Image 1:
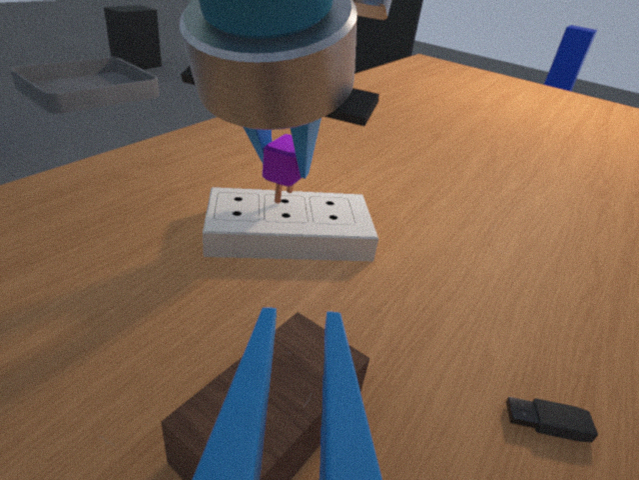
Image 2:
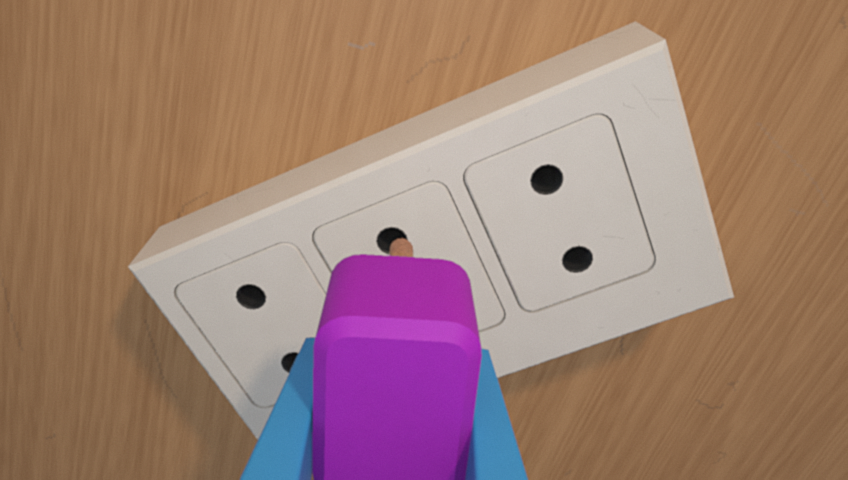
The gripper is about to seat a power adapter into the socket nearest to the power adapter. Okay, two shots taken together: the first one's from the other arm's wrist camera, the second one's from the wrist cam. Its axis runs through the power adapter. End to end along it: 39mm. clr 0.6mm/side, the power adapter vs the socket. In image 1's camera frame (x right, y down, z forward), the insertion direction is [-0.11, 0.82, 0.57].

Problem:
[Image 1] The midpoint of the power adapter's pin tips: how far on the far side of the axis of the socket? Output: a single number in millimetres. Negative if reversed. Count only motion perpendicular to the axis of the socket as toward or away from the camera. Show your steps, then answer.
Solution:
Image 1: tip at (283, 197), socket at (285, 208)
Image 2: tip at (398, 292), socket at (411, 278)
Let g be the gap along the axis, d the offset away from image 1's camera, and s the offset to the right in image 1
s ≈ -1.9 mm
In image 1 it looks 7.3 mm out along the axis: 0.86 g + 0.52 d = 7.3
In image 2 it looks 2.7 mm out along the axis: 0.51 g - 0.8 d - 0.31 s = 2.7
Solving: g = 7.3 mm, d = 2.0 mm
Final answer: 2.0
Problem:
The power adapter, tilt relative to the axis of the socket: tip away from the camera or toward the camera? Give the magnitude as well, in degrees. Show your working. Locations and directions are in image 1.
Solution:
Tip at (283, 197)
30 mm back along its center line: (288, 156)
If it were straight, that would be at (286, 156)
The difference has a component of 1.0 px away from the camera
At about 0.65 px/mm, that's 1.0 / 0.65 = 1.5 mm
Its back end leans asin(1.5 / 30) = 3° that way, so its tip points toward the camera
Final answer: 3° toward
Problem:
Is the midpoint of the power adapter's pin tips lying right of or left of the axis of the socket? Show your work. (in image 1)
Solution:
Tip at (283, 197), socket at (285, 208)
Gap along the axis ≈ 7.3 mm
Pushed straight in, it lands at (282, 206)
Its miss has a component of 2.7 px left
Scale that way ≈ 1.45 px/mm
Offset = 2.7 / 1.45 = 1.9 mm
Final answer: Left
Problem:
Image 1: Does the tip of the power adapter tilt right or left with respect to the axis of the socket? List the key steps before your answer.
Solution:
Tip at (283, 197)
30 mm back along its center line: (288, 156)
If it were straight, that would be at (286, 156)
The difference has a component of 1.5 px right
At about 1.55 px/mm, that's 1.5 / 1.55 = 1.0 mm
Its back end leans asin(1.0 / 30) = 2° that way, so its tip points left
Final answer: Left
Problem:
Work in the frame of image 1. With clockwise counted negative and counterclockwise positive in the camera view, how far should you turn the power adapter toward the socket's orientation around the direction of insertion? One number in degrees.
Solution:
+28°
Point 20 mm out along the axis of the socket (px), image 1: (287, 182)
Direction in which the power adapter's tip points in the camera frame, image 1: [-0.14, 0.84, 0.52]
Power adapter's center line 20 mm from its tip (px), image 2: (396, 350)
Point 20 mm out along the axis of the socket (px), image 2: (410, 336)
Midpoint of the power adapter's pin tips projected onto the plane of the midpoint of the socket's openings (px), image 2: (399, 273)
